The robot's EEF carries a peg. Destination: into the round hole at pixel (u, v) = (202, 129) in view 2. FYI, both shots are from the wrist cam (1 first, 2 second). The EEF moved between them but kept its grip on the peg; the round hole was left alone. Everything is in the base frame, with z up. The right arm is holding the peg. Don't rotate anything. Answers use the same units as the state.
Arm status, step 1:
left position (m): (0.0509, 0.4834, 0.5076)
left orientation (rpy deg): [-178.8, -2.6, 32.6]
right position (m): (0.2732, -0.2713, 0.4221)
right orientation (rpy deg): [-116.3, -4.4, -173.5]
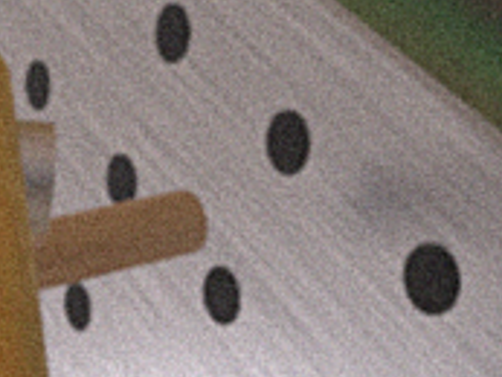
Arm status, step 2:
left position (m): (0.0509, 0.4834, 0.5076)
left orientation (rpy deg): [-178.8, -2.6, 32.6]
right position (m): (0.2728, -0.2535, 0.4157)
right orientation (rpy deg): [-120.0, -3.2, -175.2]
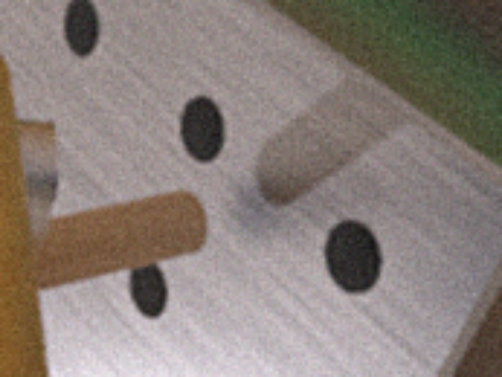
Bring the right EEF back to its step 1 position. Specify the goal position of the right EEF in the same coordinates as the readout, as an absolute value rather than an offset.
(0.2732, -0.2713, 0.4221)
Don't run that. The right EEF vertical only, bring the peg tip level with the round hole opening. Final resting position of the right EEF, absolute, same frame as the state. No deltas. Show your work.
Now at (0.2728, -0.2535, 0.4157)
Move by (0.0000, 0.0000, -0.0035)
x: 0.2728 + 0.0000 = 0.2728
y: -0.2535 + 0.0000 = -0.2535
z: 0.4157 - 0.0035 = 0.4122
=> (0.2728, -0.2535, 0.4122)
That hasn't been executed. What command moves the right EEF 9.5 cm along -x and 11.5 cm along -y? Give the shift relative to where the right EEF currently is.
(-0.0950, -0.1150, 0.0000)
